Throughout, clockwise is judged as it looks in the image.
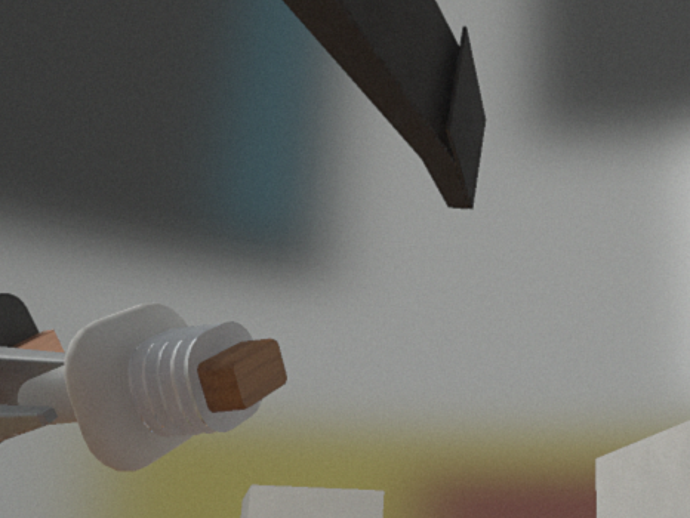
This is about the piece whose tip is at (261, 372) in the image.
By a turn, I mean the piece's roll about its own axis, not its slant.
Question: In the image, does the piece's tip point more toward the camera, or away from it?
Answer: Toward
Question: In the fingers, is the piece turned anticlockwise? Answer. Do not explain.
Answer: No
